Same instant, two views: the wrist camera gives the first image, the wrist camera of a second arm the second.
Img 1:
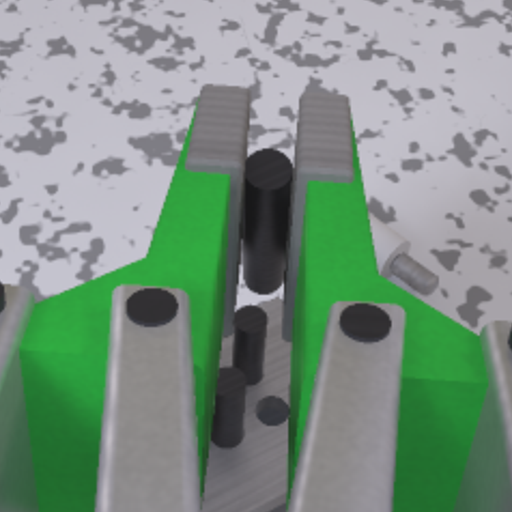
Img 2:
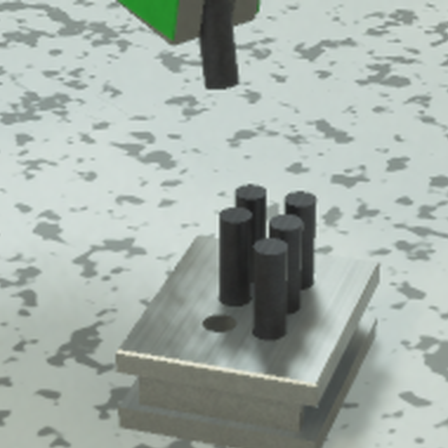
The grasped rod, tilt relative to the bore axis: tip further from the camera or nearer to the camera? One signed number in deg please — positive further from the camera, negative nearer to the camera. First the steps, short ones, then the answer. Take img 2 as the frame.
Tip at (222, 85)
10 mm back along its center line: (215, 26)
If it were straight, that would be at (222, 28)
The difference has a component of 3.8 px further from the camera
At about 2.29 px/mm, that's 3.8 / 2.29 = 1.7 mm
Its rear end leans asin(1.7 / 10) = 10° that way, so its tip points nearer to the camera
Answer: -10
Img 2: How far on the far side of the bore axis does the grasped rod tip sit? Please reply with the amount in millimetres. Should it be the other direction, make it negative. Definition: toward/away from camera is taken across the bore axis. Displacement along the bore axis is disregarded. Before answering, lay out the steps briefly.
Img 2: tip at (222, 85), bore at (219, 323)
Img 1: tip at (263, 276), bore at (272, 410)
Let g be the gap along the axis, d the offset away from img 2's camera, and s the offset to the right in img 2
s ≈ 0.6 mm
In img 2 it looks 40.5 mm out along the axis: 0.86 g + 0.51 d = 40.5
In img 1 it looks 19.4 mm out along the axis: 0.51 g - 0.69 d + 0.52 s = 19.4
Solving: g = 44.1 mm, d = 5.0 mm
Answer: 5.0
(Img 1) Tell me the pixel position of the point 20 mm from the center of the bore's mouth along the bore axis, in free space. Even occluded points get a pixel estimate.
(278, 350)
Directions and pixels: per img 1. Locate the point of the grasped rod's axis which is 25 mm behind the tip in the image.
(267, 188)
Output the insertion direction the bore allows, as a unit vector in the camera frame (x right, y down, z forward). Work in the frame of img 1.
[-0.07, 0.67, 0.74]
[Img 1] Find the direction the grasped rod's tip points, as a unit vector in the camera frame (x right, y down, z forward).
[-0.04, 0.51, 0.86]
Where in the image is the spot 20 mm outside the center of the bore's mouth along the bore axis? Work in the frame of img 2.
(219, 226)
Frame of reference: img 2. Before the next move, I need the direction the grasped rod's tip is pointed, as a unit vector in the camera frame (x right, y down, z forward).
[0.13, 0.87, 0.47]
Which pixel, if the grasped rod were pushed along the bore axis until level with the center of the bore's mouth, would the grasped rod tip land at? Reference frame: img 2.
(222, 309)
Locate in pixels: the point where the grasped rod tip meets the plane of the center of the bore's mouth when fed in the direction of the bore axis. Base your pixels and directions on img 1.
(252, 425)
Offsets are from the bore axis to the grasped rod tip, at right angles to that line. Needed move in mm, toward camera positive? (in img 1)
-3.5 mm
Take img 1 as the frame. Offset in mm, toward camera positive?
3.5 mm
